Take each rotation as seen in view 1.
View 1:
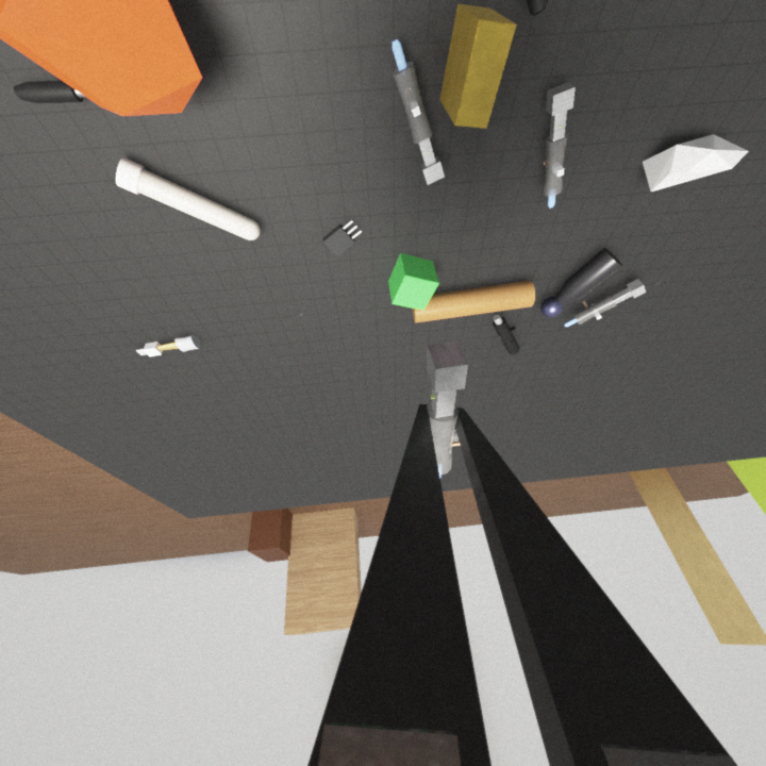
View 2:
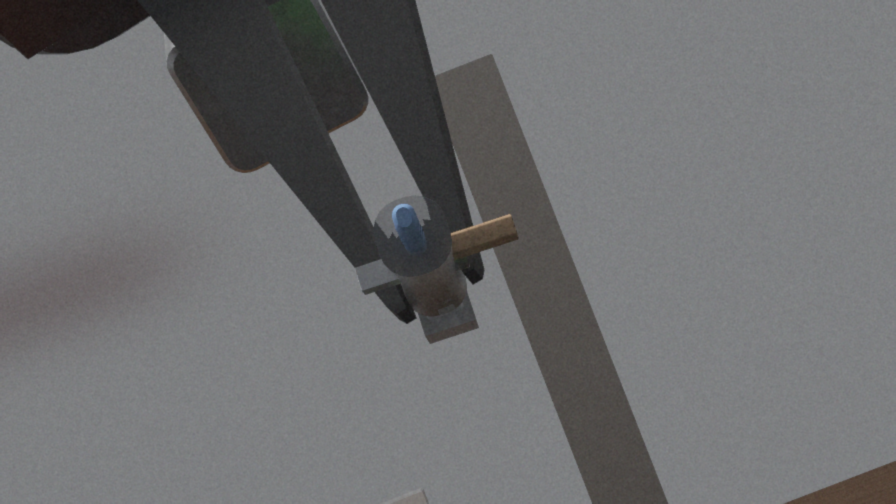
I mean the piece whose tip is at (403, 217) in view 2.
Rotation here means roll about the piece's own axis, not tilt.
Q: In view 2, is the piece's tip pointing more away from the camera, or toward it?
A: toward
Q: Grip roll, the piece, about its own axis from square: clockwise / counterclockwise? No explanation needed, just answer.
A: counterclockwise
